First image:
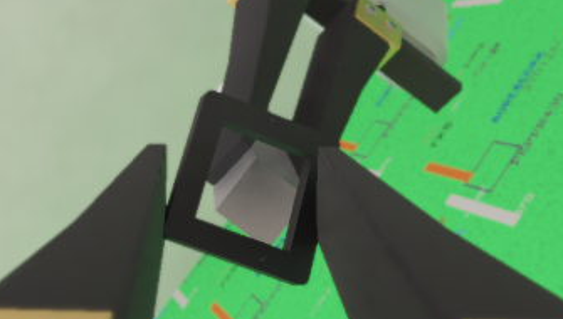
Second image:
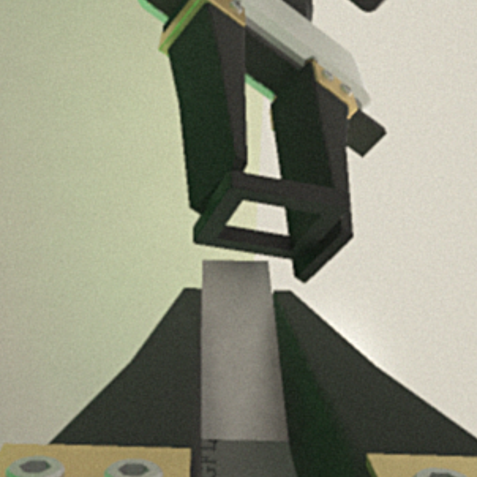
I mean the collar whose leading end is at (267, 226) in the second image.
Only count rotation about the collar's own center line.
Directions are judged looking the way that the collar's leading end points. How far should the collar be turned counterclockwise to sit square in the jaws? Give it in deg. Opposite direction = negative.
16
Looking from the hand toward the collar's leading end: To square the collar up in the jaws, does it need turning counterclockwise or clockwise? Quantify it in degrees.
16° counterclockwise
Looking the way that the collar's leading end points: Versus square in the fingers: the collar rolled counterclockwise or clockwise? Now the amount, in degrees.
16° clockwise
